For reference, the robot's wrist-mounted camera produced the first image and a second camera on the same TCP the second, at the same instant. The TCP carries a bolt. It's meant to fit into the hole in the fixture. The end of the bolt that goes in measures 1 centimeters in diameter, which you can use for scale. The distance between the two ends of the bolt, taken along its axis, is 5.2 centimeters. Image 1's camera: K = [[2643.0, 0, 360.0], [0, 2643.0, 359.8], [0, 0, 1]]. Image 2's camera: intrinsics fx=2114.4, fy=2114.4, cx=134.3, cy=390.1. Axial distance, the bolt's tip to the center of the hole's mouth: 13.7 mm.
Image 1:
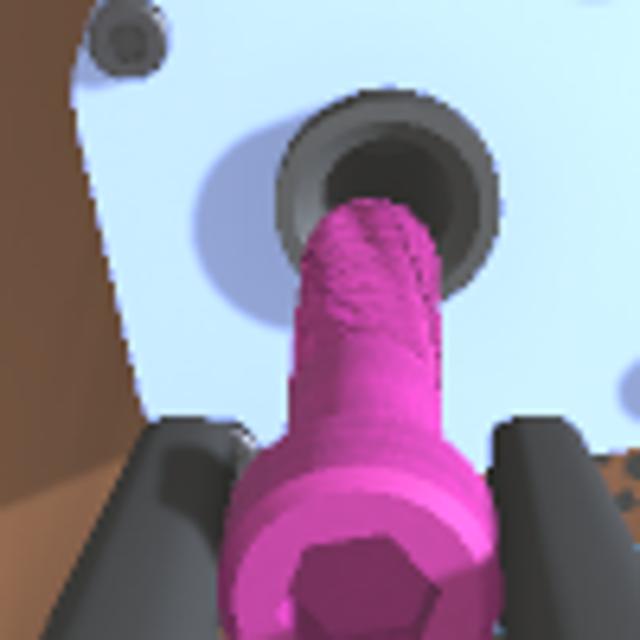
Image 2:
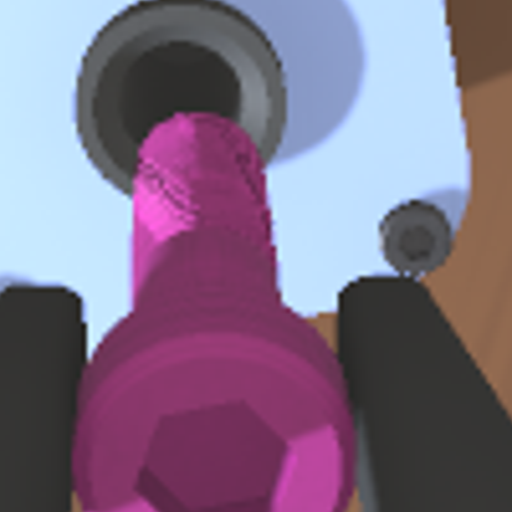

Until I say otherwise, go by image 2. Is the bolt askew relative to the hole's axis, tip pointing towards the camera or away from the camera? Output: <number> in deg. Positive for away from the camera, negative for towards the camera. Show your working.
Tip at (199, 173)
50 mm back along its center line: (214, 459)
If it were straight, that would be at (202, 476)
The difference has a component of 17.4 px towards the camera
At about 16.32 px/mm, that's 17.4 / 16.32 = 1.1 mm
Its tail end leans asin(1.1 / 50) = 1° that way, so its tip points away from the camera
Answer: 1
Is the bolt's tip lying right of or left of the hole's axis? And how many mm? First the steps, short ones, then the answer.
Tip at (199, 173), hole at (180, 109)
Gap along the axis ≈ 13.7 mm
Pushed straight in, it lands at (198, 117)
Its miss has a component of 18.1 px right
Scale that way ≈ 12.22 px/mm
Offset = 18.1 / 12.22 = 1.5 mm
Answer: right, 1.5 mm
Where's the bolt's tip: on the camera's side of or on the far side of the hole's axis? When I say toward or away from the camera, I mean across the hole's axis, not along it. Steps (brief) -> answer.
Image 2: tip at (199, 173), hole at (180, 109)
Image 1: tip at (369, 261), hole at (387, 210)
Let g be the gap along the axis, d the offset away from image 2's camera, and s the offset to the right in image 2
s ≈ 1.5 mm
In image 2 it looks 4.8 mm out along the axis: 0.3 g + 0.95 d - 0.01 s = 4.8
In image 1 it looks 3.6 mm out along the axis: 0.32 g - 0.95 d - 0.06 s = 3.6
Solving: g = 13.7 mm, d = 0.7 mm
Answer: far side
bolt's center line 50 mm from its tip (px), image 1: (359, 588)
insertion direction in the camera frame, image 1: [0.00, -0.37, 0.93]
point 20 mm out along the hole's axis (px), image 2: (179, 192)
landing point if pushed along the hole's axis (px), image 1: (368, 201)
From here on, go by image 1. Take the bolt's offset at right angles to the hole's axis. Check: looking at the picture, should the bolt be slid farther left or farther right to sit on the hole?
Farther right
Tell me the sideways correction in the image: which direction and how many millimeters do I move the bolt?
Right, 1.4 mm
